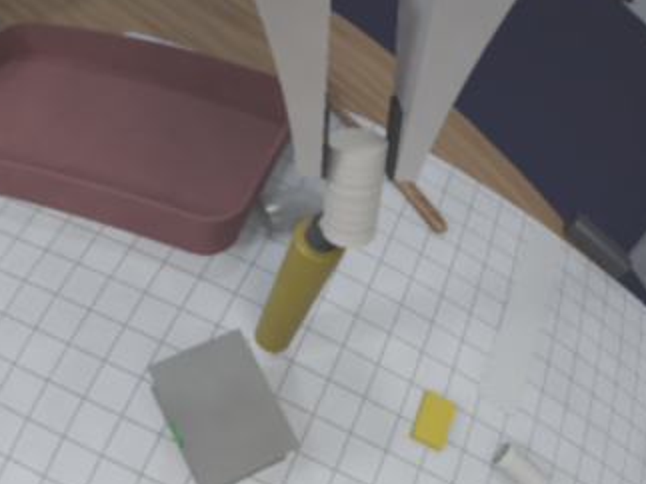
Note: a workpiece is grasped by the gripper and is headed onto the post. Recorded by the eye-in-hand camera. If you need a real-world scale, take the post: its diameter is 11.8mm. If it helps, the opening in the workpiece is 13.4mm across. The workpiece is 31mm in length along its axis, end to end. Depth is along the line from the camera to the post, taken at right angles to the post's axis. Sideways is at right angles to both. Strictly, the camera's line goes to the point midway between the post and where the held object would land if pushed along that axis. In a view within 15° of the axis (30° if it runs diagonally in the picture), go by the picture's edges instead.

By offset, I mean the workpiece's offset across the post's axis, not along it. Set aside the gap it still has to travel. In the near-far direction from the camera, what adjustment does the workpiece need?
Move it farther from the camera.

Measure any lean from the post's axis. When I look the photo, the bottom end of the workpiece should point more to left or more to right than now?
left

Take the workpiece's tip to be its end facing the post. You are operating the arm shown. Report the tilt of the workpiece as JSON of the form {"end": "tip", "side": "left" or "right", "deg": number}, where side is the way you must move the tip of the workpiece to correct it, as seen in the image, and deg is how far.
{"end": "tip", "side": "left", "deg": 19}

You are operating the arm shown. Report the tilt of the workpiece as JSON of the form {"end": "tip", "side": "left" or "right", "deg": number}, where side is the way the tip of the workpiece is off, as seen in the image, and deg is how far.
{"end": "tip", "side": "right", "deg": 19}

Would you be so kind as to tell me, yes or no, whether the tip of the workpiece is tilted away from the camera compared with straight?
No

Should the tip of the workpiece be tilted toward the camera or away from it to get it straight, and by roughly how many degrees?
Away from the camera, 11°

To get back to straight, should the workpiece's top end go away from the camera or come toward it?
Toward

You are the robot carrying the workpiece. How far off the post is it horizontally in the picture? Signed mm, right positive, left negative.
+7 mm

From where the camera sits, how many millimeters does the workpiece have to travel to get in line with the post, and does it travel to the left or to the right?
7 mm, to the left

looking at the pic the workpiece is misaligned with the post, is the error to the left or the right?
to the right
